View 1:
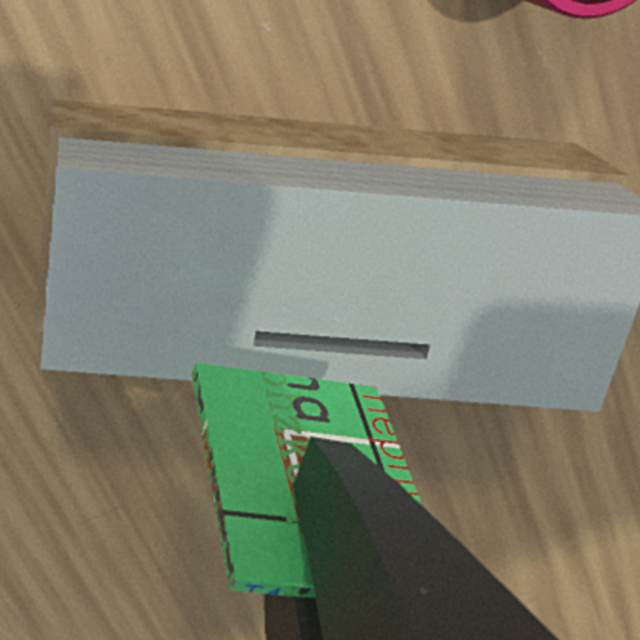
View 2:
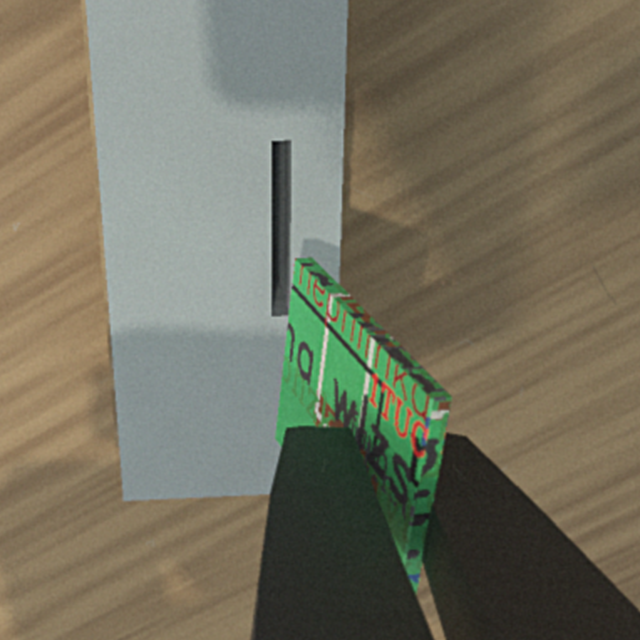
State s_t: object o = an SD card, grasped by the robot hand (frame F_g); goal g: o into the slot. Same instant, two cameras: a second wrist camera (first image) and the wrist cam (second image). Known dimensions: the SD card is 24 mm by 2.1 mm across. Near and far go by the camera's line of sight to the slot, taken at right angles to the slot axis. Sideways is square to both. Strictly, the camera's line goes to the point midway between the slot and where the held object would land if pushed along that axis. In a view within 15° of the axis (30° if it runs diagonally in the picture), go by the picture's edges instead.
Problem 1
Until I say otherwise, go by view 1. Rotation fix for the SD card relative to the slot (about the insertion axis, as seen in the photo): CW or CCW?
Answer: CCW

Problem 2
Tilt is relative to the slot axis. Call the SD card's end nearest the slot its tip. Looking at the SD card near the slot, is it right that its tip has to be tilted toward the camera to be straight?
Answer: No

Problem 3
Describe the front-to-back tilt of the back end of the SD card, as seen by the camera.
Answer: Leaning away from the camera

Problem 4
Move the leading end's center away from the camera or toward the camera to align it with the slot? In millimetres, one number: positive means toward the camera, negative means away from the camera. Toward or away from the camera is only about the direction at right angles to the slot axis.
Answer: -5.5

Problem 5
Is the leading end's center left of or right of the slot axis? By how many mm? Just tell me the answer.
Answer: left, 8.6 mm

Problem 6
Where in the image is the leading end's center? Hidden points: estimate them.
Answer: [284, 379]

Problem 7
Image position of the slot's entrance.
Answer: [341, 345]

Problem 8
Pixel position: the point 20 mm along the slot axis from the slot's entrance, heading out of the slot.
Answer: [382, 423]

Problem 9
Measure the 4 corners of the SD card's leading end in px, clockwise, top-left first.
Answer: [195, 361], [375, 385], [369, 397], [191, 373]

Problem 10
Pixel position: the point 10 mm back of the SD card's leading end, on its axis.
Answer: [300, 437]

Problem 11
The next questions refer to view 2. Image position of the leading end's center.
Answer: [292, 349]

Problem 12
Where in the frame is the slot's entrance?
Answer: [281, 231]

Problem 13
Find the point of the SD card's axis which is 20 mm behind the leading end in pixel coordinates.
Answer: [365, 441]

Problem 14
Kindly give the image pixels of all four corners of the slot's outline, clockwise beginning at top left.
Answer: [271, 141], [291, 139], [290, 315], [271, 316]

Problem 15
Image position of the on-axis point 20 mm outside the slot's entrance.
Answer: [306, 312]

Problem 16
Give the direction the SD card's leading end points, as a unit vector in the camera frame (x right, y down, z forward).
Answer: [-0.22, -0.36, 0.91]

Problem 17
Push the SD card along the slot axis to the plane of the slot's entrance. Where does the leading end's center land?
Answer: [279, 303]

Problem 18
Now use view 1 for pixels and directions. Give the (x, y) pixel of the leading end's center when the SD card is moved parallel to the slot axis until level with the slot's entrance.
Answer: [268, 338]
